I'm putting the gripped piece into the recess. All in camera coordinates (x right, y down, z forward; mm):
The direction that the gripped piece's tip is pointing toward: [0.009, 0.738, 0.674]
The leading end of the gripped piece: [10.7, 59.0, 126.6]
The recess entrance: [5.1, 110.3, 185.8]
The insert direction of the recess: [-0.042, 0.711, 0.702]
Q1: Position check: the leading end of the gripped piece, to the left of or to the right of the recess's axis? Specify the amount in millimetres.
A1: Right, 2.3 mm
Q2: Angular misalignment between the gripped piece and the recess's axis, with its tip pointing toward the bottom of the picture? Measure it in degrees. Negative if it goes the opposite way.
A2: 2
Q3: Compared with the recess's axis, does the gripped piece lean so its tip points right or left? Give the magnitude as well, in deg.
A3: Right, 3°
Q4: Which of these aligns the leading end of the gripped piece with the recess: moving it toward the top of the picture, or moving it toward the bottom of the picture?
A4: Up
